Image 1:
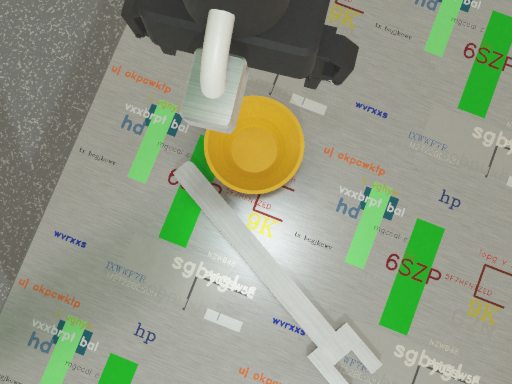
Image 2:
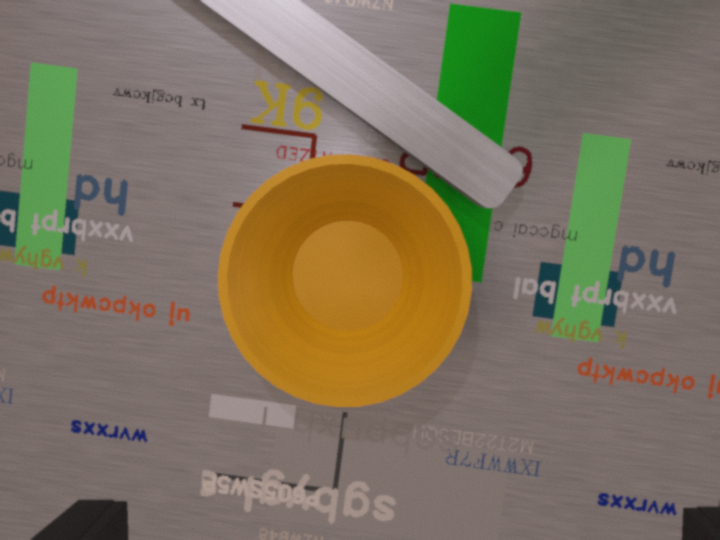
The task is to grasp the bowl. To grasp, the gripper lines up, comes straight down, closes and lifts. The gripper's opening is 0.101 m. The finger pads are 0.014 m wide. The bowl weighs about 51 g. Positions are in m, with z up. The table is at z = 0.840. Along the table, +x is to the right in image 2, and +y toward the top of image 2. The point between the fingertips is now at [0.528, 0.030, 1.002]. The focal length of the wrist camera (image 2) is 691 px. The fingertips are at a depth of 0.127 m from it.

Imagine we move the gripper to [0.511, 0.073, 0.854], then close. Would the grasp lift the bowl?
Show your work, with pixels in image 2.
Open fingertips: [219, 252] and [476, 252]
Their height above the table: 0.014 m
Way in: clear.
The fingers overlap it by 0.016 m from their tips.
Width at the pads: 0.093 m
Once gripped, the pads press on it about 10° from head-on.
Weight: about 51 g
Center of mass: [346, 278], 0.010 m horizontally from the middle of where it's gripped
The pads can hold that.
Answer: Yes
